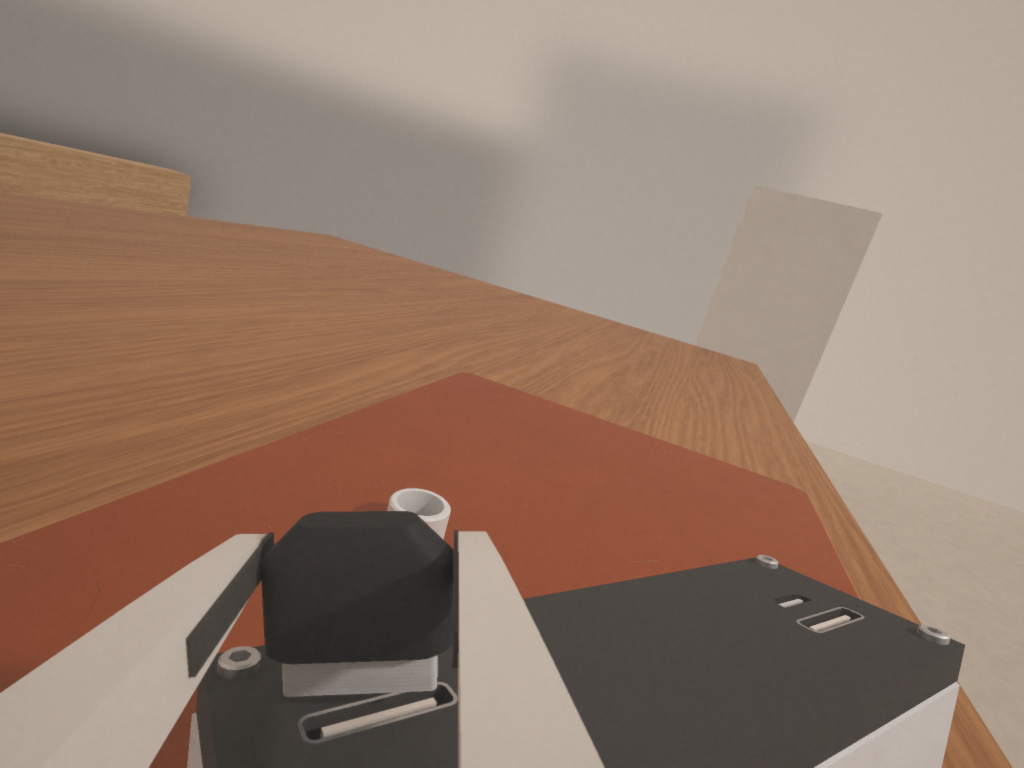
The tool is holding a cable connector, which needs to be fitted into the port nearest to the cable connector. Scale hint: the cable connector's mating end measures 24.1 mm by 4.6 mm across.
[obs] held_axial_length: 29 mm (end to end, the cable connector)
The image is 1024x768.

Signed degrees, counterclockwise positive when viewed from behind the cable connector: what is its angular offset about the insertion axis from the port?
-27
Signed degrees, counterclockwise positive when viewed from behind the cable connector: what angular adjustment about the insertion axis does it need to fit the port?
+27
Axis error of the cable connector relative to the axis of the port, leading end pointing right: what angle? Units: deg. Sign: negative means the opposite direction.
7
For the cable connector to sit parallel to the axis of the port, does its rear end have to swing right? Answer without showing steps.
Yes
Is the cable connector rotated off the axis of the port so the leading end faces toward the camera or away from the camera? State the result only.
Away
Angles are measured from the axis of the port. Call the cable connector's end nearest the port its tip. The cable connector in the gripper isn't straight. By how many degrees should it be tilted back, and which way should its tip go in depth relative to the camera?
4°, tip toward the camera
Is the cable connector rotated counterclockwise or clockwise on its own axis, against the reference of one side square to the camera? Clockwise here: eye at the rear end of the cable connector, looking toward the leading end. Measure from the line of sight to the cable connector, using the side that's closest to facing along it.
Clockwise
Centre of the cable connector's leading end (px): [362, 685]
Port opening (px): [382, 709]
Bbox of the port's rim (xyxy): [303, 684, 453, 740]
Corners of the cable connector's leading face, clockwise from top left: [290, 678], [437, 672], [436, 692], [281, 698]
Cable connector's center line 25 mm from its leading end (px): [360, 541]
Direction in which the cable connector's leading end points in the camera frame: [-0.03, 0.98, 0.17]
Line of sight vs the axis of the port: 54°
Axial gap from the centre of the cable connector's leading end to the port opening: 4 mm
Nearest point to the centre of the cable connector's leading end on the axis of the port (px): [385, 685]
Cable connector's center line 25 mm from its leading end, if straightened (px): [380, 537]
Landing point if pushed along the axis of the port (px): [359, 709]
